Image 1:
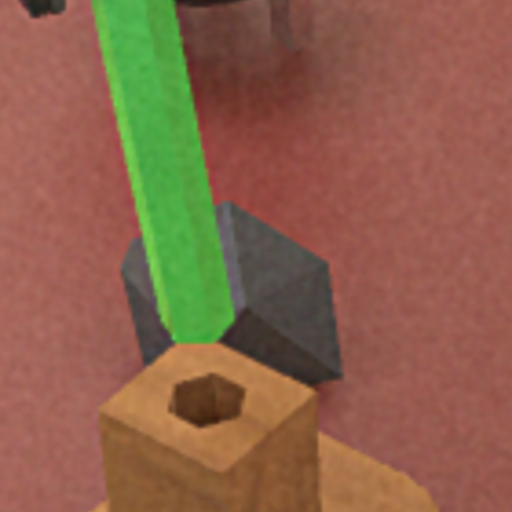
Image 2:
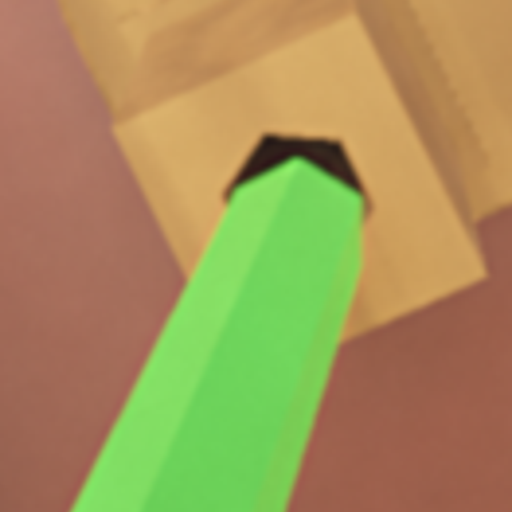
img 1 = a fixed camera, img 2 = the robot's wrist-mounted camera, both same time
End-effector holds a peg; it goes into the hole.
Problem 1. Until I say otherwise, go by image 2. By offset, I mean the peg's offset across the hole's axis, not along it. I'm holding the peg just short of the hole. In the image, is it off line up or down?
up
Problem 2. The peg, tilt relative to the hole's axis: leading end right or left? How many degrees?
right, 7°
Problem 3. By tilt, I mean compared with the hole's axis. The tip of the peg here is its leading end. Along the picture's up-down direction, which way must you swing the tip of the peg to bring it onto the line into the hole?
Downward
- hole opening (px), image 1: [206, 400]
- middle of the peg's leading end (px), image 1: [198, 319]
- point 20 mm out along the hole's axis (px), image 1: [197, 277]
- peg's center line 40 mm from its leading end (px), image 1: [149, 83]
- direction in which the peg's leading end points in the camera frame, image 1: [0.13, 0.62, 0.77]
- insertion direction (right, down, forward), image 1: [0.04, 0.72, 0.70]
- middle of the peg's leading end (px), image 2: [298, 228]
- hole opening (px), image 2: [297, 201]
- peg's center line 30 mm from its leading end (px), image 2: [219, 422]
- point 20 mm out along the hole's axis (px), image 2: [294, 286]
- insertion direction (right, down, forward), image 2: [0.11, -0.07, 0.99]
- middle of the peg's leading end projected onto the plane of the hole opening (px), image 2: [300, 181]
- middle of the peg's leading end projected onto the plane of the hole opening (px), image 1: [203, 393]
